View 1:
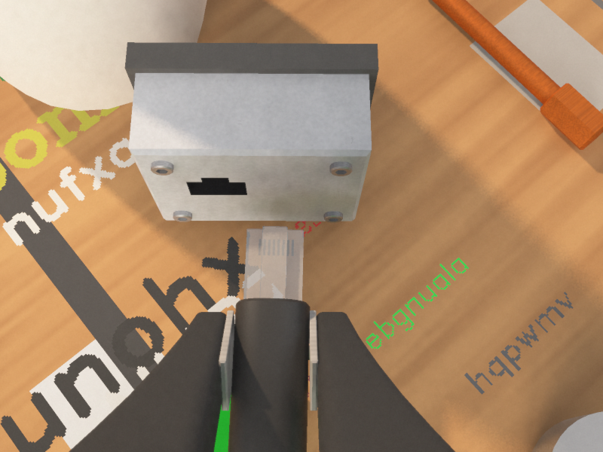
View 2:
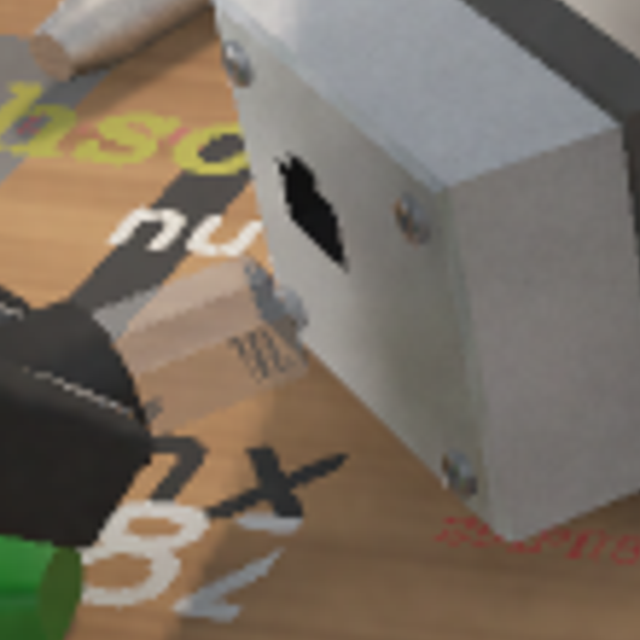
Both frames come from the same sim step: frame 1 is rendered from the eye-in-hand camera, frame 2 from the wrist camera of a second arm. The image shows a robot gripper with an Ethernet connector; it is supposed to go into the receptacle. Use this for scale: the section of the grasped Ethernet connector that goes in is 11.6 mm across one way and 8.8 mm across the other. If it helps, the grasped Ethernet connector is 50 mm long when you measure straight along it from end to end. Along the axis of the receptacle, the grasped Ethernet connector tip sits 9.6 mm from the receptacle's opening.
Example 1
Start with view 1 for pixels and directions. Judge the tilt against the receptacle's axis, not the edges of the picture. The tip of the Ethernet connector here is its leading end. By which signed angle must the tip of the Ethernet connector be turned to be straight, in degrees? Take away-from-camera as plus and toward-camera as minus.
+3°
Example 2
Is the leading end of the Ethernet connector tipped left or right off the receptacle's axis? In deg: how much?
1° right
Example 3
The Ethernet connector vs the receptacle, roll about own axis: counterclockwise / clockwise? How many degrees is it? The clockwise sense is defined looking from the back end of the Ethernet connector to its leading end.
1° counterclockwise
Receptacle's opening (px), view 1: (217, 188)
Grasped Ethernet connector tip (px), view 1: (276, 233)
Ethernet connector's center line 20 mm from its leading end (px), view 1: (272, 329)
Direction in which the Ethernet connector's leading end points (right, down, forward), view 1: [0.03, -0.96, 0.29]
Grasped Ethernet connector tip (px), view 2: (275, 314)
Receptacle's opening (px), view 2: (312, 214)
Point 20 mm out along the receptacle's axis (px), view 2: (105, 287)
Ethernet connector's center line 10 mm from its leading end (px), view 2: (169, 357)
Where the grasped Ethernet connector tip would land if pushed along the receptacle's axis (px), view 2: (374, 278)
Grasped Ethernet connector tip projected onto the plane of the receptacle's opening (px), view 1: (276, 190)
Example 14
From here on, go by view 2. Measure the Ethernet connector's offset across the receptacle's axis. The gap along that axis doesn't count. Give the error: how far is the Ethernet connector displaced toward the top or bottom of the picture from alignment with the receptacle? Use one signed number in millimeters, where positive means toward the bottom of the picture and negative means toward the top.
+7.4 mm
